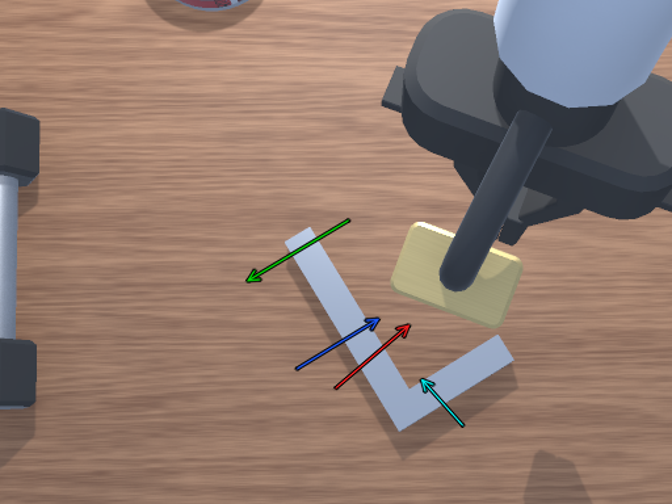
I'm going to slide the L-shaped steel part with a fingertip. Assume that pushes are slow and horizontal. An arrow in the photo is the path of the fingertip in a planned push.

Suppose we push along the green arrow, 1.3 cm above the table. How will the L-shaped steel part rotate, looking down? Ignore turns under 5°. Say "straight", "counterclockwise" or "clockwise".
counterclockwise
